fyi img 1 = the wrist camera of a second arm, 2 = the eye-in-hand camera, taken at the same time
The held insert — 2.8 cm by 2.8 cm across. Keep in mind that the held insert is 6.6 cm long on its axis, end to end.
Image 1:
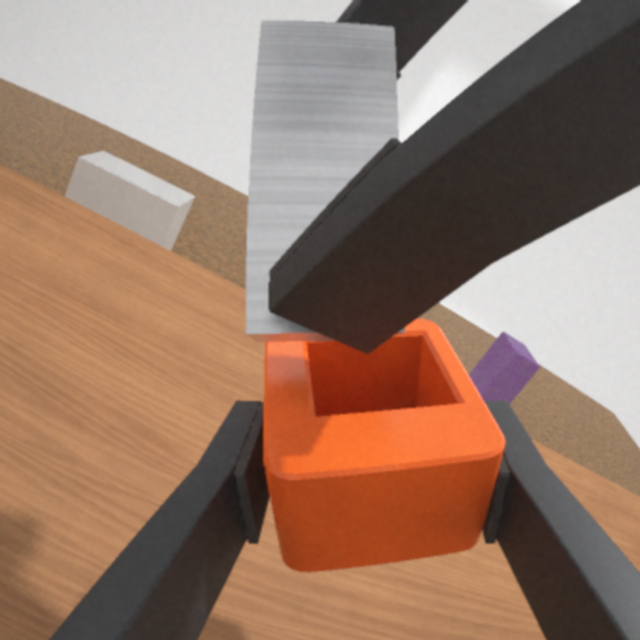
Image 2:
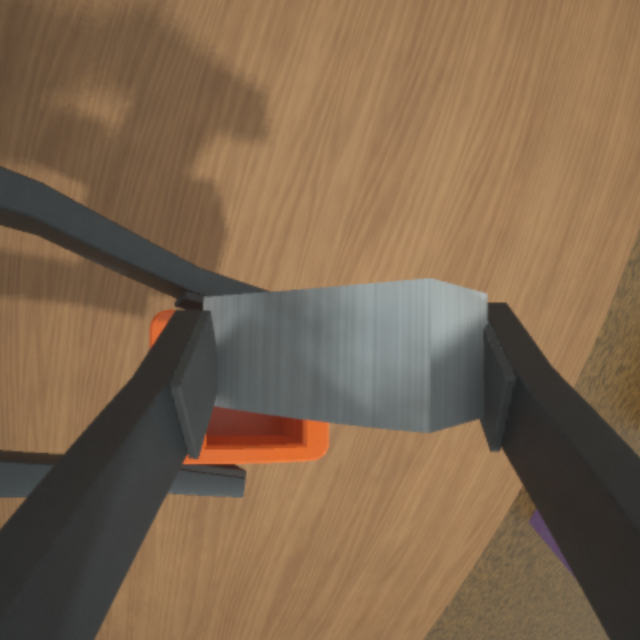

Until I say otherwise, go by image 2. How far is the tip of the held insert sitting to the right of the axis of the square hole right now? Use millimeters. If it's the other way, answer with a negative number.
-6.6
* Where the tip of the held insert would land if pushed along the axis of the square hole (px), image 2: [235, 354]
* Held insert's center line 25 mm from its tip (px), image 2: [308, 354]
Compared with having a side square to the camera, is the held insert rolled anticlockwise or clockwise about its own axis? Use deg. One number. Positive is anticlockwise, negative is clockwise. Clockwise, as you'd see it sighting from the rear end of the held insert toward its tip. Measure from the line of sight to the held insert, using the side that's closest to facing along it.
0
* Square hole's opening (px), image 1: [376, 367]
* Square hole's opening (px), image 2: [255, 396]
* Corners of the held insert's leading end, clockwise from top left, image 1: [245, 333], [405, 332], [376, 340], [255, 342]
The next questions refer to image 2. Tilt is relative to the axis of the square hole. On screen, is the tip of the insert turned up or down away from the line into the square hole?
up
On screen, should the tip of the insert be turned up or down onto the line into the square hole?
down
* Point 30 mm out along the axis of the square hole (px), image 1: [380, 241]
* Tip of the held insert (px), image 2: [241, 352]
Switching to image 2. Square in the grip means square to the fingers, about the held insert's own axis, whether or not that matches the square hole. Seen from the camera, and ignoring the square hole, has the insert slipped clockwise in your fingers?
Yes
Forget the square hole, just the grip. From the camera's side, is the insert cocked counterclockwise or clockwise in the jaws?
clockwise
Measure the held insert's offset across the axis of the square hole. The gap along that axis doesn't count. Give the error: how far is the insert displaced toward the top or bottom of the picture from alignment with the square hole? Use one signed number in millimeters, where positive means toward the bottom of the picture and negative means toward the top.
-12.7 mm
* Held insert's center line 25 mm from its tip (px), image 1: [320, 218]
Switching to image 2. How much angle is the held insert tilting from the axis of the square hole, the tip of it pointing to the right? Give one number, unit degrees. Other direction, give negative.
-33
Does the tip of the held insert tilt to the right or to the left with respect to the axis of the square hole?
Left
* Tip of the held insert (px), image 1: [320, 337]
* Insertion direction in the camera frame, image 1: [-0.02, 0.84, 0.54]
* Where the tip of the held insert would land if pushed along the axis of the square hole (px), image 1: [322, 387]
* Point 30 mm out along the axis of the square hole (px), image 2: [277, 400]
